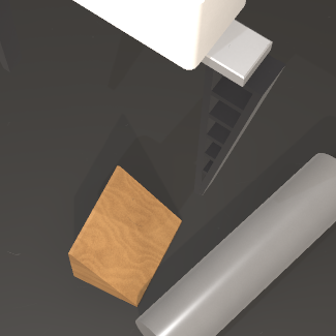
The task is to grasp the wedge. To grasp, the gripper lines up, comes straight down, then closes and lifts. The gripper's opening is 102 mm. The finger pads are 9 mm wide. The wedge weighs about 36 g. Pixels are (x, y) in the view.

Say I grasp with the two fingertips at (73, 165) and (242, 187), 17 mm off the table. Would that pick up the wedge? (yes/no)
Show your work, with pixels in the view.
Way in: clear.
Between the pads: nothing. They close 3 mm to the side of it.
Answer: no
